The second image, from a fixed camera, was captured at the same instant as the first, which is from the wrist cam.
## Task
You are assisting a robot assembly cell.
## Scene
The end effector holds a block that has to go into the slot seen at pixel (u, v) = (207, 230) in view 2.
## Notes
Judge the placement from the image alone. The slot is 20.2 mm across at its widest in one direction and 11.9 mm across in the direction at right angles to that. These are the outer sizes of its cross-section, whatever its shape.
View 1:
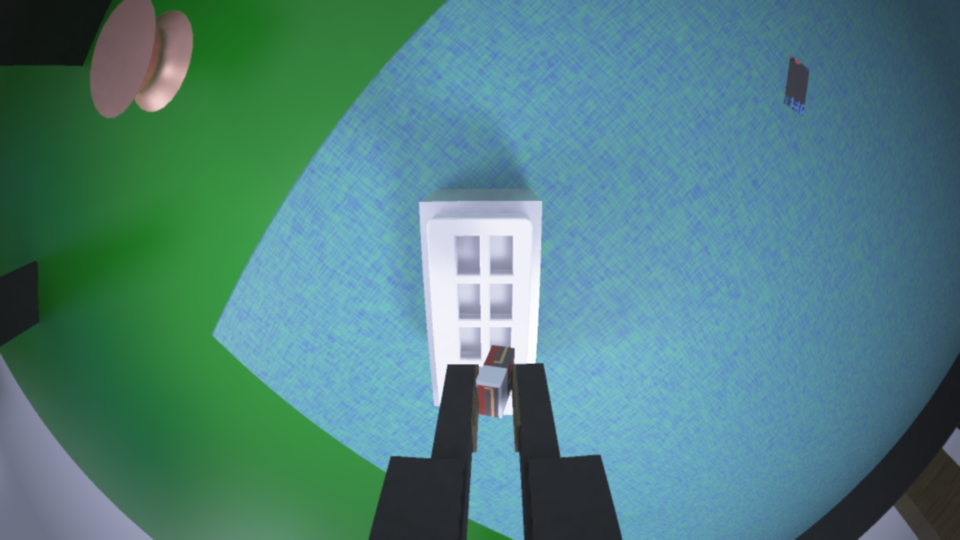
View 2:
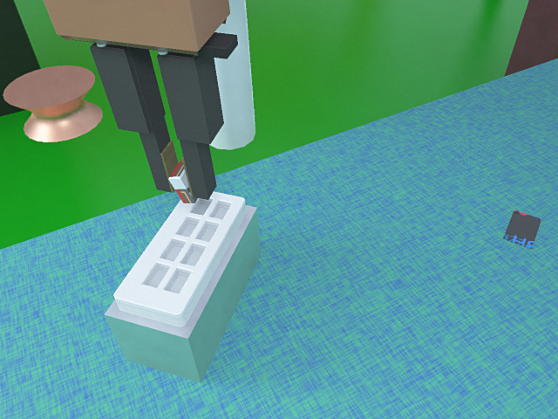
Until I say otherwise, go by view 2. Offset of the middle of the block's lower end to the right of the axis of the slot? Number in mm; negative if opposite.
-4.2
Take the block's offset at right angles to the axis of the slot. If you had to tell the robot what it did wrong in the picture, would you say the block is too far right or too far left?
I'd say it's too far left.
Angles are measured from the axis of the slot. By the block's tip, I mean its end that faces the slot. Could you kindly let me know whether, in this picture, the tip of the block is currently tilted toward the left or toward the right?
The tip is tilted toward the right.
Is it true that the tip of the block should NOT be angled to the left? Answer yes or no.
no
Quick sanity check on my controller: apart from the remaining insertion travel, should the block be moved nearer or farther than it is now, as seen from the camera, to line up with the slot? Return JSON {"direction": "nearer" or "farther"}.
{"direction": "farther"}
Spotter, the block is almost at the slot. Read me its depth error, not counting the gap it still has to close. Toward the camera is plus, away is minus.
+7.4 mm
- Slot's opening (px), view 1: (501, 302)
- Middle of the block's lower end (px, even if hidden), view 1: (504, 362)
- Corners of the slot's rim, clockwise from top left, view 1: (489, 284), (513, 284), (512, 319), (490, 319)
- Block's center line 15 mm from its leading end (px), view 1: (495, 385)
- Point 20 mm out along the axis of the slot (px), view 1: (502, 319)
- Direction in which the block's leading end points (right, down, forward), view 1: [0.28, -0.40, 0.87]
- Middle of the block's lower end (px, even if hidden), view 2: (195, 195)
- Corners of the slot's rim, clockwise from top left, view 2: (206, 220), (220, 223), (209, 241), (195, 237)
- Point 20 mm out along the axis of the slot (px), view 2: (204, 211)
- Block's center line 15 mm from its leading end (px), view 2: (185, 179)
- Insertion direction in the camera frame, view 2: [0.02, 0.73, 0.68]
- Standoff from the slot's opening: 43.5 mm
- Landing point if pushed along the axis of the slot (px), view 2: (203, 238)
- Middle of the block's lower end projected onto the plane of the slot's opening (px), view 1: (502, 317)
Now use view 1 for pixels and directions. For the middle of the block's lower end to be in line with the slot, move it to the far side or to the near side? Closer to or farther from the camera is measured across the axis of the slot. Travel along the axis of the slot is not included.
Near side
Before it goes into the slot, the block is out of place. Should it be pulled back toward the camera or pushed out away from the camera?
Pulled back
